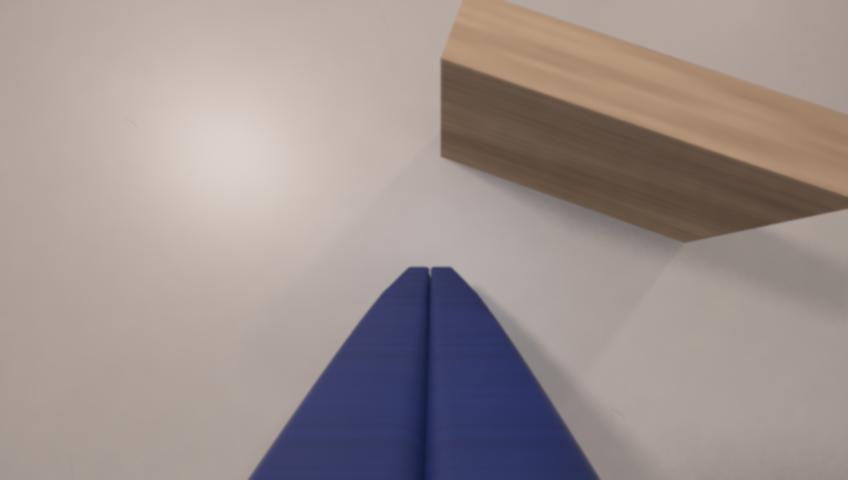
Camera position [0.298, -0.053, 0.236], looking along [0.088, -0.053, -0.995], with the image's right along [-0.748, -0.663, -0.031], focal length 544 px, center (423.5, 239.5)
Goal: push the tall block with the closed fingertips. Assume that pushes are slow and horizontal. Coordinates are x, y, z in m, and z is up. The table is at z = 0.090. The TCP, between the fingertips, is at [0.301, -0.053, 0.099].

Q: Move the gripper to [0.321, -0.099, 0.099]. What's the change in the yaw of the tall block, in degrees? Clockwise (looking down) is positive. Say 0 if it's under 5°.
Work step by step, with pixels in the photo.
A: The push goes from [430, 286] to [492, 100].
In the photo, it goes mostly up.
The center of mass is at [602, 147]. Projected to the push's height, it's at [576, 170].
The push's line passes left of the center of mass.
Pushing up, left of the center of mass, turns it clockwise.
Answer: 31
